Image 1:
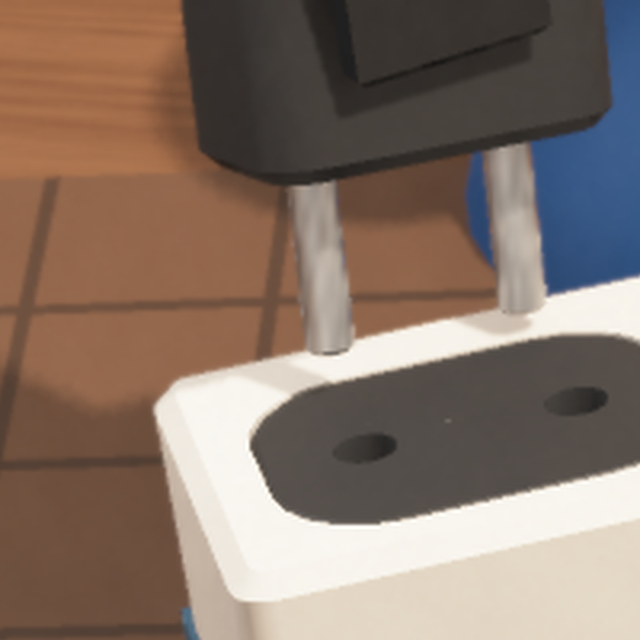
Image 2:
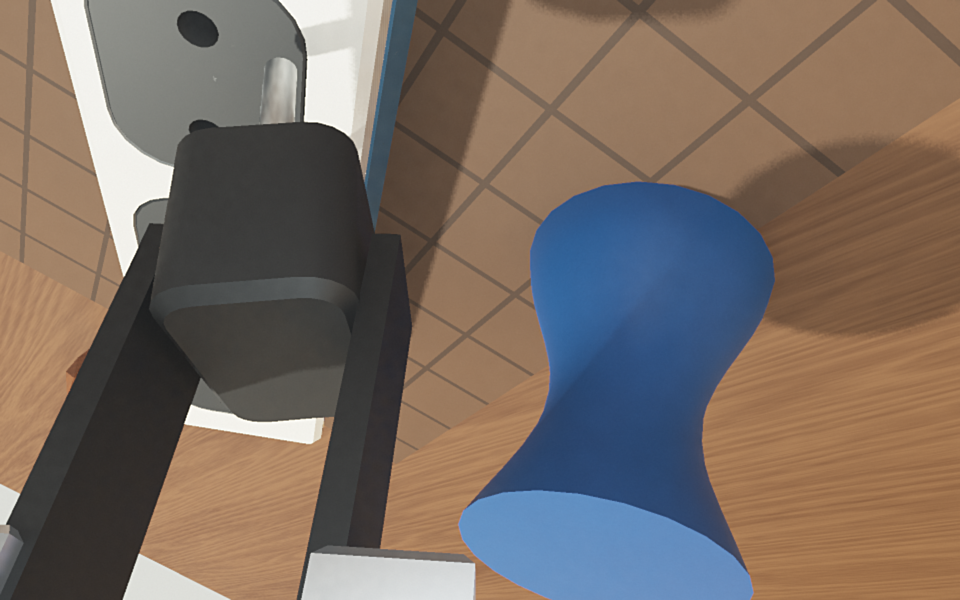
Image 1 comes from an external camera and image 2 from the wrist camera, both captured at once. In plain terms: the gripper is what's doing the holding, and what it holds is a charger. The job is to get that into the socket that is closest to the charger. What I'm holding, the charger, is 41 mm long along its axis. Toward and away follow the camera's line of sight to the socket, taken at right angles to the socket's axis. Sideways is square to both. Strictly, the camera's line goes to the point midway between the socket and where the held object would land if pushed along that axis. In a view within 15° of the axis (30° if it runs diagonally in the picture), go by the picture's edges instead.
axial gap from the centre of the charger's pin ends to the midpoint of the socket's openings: 3 mm
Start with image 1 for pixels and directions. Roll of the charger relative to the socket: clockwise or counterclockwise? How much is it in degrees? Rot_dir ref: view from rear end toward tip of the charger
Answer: 14 degrees counterclockwise
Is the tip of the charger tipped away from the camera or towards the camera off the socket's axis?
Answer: towards
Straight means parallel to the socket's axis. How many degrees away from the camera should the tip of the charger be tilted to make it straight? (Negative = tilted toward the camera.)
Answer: 11°
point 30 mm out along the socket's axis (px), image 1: [423, 104]
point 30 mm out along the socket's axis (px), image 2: [129, 233]
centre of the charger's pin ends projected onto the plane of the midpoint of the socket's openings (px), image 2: [300, 106]
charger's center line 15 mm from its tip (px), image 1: [409, 166]
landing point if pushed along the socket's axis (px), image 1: [432, 361]
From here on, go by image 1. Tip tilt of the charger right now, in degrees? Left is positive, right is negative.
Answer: +2°
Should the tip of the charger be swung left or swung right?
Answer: It should be swung right.
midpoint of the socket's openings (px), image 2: [202, 85]
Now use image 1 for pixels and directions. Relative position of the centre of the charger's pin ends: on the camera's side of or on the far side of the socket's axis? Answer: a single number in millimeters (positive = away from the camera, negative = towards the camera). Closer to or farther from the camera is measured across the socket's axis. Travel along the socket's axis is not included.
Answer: 14
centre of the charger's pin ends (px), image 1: [427, 331]
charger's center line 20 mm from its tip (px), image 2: [290, 225]
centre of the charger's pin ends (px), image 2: [296, 118]
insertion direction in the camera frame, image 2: [0.06, -0.79, 0.61]
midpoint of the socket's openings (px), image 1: [471, 424]
